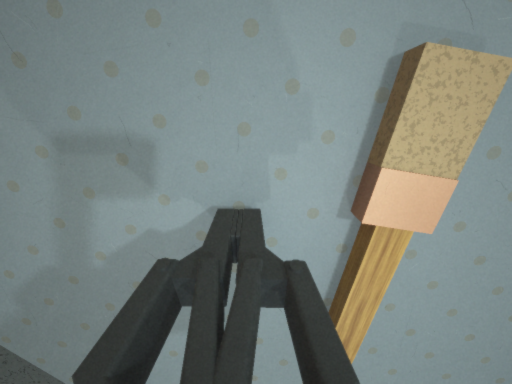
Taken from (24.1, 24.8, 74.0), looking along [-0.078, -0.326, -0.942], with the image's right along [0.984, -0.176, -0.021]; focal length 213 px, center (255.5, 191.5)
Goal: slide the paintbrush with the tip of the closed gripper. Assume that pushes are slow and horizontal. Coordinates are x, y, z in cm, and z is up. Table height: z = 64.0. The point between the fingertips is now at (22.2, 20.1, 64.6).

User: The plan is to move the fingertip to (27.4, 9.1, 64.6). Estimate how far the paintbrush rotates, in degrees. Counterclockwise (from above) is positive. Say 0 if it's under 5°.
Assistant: 15
